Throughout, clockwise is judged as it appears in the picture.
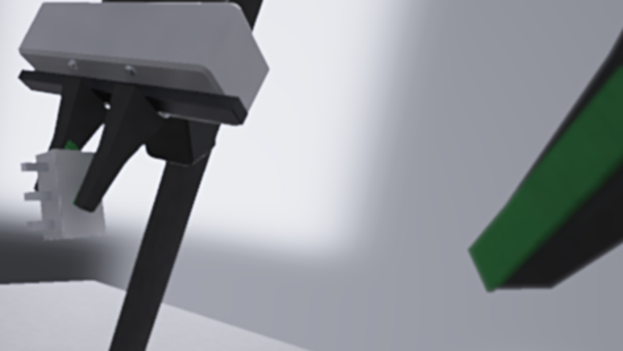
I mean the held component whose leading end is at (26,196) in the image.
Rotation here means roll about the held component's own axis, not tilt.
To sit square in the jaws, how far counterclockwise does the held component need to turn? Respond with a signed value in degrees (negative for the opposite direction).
-19
